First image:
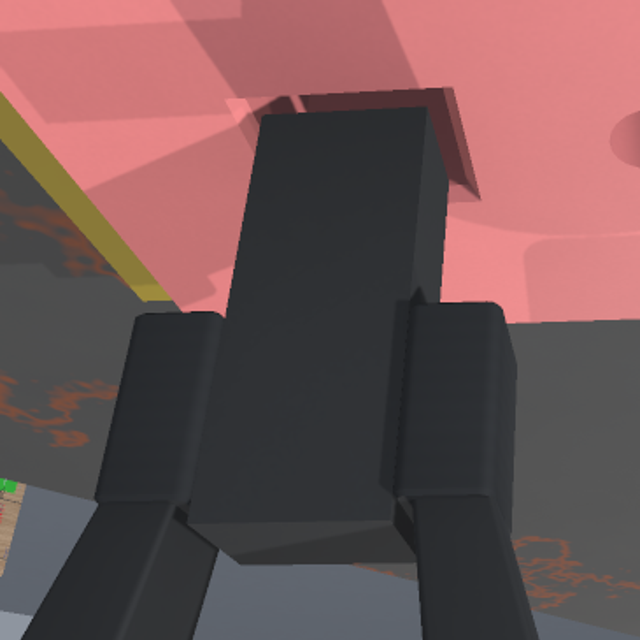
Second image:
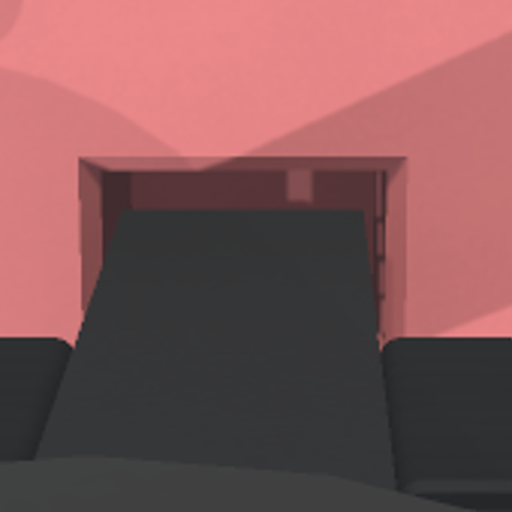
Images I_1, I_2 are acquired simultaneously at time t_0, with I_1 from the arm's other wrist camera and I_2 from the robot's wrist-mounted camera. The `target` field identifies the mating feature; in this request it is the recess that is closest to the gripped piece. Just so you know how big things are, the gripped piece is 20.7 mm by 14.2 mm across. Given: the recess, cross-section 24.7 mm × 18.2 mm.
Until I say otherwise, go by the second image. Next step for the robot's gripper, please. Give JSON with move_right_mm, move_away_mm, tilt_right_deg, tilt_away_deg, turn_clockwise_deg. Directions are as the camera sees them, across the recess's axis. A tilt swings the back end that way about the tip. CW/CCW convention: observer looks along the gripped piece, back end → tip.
{"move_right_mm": 0.0, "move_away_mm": -1.0, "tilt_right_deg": 0, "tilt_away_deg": 0, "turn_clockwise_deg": 0}
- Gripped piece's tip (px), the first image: (359, 149)
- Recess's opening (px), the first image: (361, 153)
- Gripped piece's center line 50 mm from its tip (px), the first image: (313, 517)
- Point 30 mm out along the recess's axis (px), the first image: (336, 356)
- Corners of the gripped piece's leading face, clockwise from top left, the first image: (262, 114), (427, 106), (449, 181), (299, 188)
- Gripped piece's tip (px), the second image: (243, 288)
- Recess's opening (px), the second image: (243, 277)
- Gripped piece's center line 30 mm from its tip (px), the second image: (227, 441)
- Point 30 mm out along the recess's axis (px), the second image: (228, 426)
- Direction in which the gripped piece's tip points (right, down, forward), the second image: [0.00, -0.20, 0.98]
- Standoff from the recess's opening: 0.0002 m
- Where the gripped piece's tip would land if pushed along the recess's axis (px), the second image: (243, 288)
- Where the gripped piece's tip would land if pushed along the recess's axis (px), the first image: (360, 148)
